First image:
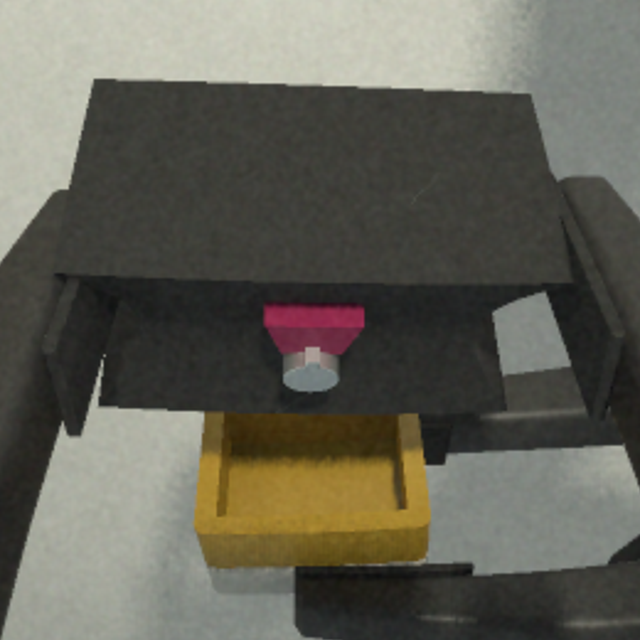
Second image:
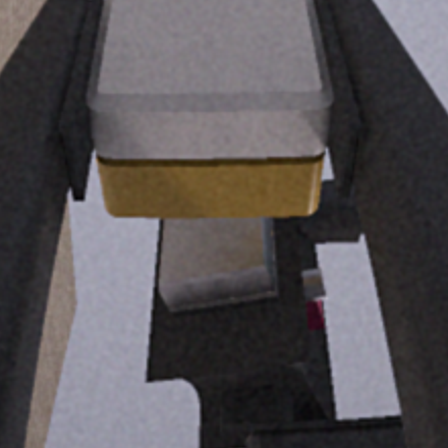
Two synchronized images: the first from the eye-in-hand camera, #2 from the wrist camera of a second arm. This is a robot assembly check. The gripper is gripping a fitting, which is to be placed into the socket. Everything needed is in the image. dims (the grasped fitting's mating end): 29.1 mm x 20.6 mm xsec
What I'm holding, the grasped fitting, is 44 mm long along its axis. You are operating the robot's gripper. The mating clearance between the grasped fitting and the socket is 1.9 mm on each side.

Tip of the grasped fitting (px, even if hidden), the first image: [300, 355]
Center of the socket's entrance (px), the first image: [310, 458]
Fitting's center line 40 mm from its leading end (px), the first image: [314, 198]
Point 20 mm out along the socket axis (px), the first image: [303, 386]
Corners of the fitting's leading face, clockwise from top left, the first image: [216, 301], [383, 305], [390, 411], [210, 409]
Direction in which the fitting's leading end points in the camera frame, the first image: [-0.09, 0.68, 0.73]
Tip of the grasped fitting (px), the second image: [211, 219]
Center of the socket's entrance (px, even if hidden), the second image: [210, 122]
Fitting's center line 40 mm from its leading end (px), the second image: [258, 329]
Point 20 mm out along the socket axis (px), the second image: [211, 196]
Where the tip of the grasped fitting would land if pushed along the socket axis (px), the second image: [210, 121]
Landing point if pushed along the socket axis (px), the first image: [310, 458]
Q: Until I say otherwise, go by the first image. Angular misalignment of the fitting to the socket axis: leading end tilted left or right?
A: Left
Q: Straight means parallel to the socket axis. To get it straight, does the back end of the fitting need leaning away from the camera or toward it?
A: Away from the camera
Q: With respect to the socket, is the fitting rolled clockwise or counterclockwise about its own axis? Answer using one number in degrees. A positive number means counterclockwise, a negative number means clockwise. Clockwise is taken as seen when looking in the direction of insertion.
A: 1
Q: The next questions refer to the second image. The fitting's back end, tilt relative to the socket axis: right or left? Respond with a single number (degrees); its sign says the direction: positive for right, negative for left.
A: 15
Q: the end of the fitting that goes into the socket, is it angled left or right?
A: left
